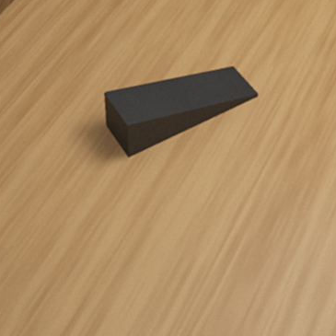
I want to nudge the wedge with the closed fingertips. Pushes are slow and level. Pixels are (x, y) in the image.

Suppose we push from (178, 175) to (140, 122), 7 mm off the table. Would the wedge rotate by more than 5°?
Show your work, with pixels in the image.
In the image, it goes mostly up.
The center of mass is at (166, 108). Projected to the push's height, it's at (165, 112).
The push's line passes left of the center of mass.
Pushing up, left of the center of mass, turns it clockwise.
Answer: Yes
